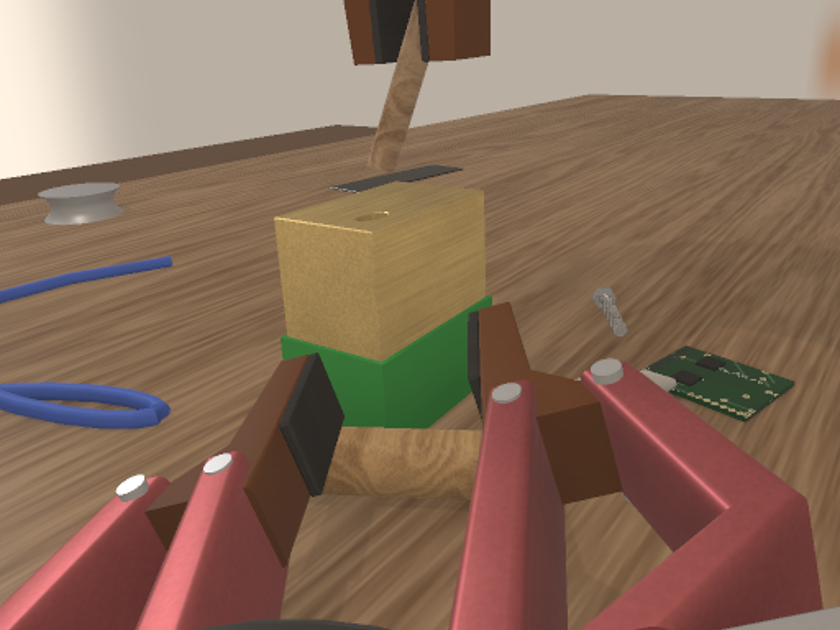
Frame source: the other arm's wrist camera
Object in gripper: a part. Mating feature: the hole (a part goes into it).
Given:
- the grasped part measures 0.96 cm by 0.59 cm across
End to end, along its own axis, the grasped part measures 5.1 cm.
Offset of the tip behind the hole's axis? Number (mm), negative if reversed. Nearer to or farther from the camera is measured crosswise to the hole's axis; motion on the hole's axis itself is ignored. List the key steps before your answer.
Tip at (381, 168), hole at (371, 216)
Gap along the axis ≈ 11.3 mm
Pushed straight in, it lands at (384, 211)
Its miss has a component of 4.2 px away from the viewer
Scale that way ≈ 0.92 px/mm
Offset = 4.2 / 0.92 = 4.6 mm
Answer: 4.6

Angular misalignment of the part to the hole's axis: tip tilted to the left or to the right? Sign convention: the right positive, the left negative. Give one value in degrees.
-20

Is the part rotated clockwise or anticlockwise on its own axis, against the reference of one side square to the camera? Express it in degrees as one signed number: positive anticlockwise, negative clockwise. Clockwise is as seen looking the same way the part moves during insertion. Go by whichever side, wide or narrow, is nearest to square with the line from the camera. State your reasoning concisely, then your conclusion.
Across its tip, its midline runs from (372, 164) to (390, 172)
Square to the camera, that would run from (370, 164) to (392, 171)
So it's rolled about 35° clockwise
Answer: -35

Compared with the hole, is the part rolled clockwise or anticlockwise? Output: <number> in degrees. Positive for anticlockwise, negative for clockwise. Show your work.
Across its tip, its midline runs from (372, 164) to (390, 172)
Matched to the hole, that would run from (372, 164) to (390, 172)
So it's rolled about 0°
Answer: 0
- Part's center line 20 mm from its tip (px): (404, 91)
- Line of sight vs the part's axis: 80 degrees
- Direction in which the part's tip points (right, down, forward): [-0.31, 0.91, 0.27]
